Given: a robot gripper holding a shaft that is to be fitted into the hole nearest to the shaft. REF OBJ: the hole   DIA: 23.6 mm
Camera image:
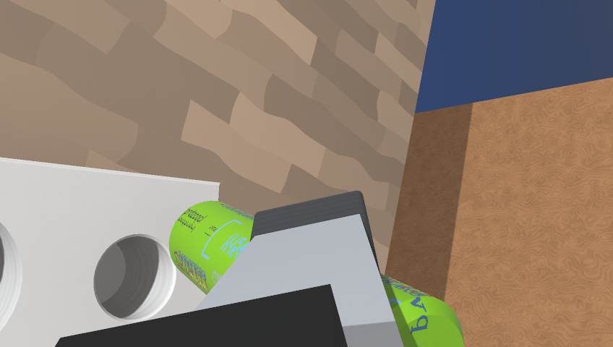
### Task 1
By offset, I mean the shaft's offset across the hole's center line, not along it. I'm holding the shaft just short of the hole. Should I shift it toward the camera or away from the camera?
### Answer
I should shift it toward the camera.

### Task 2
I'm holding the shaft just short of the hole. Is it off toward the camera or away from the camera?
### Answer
It's off away from the camera.

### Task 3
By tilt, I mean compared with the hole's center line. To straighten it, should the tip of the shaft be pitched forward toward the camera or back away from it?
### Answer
The tip should be pitched forward toward the camera.

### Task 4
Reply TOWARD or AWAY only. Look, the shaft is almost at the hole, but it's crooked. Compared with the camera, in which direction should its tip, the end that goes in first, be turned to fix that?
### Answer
TOWARD

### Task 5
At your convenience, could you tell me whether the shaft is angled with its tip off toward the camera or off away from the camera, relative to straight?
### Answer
Away

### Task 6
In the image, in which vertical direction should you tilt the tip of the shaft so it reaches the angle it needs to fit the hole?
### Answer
Down

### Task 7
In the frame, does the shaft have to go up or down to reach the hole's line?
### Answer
It has to go down in the frame.

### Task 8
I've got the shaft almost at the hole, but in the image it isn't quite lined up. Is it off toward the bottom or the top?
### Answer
top

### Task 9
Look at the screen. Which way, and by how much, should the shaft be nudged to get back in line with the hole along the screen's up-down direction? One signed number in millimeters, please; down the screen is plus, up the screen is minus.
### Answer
+12.8 mm
